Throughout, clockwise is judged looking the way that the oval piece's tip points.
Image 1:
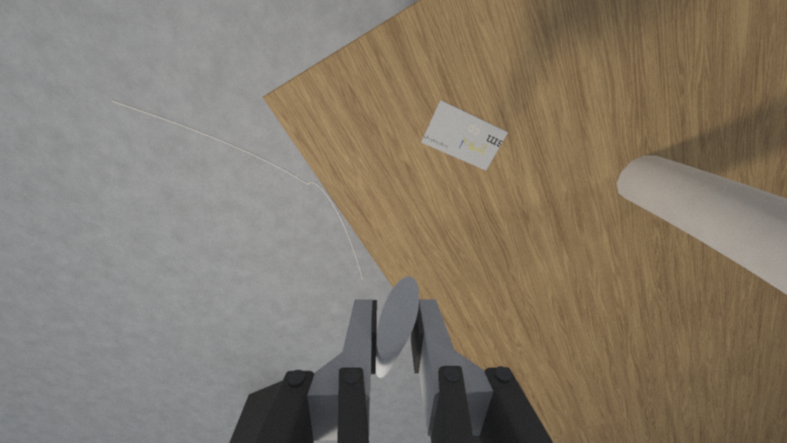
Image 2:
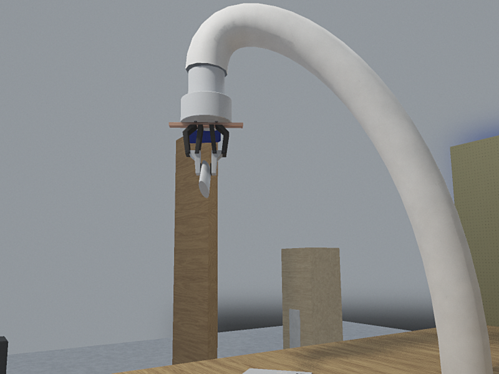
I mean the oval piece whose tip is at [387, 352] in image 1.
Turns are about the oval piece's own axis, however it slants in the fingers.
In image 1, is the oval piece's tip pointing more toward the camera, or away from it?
Away
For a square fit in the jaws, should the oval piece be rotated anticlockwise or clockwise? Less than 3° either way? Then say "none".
Anticlockwise
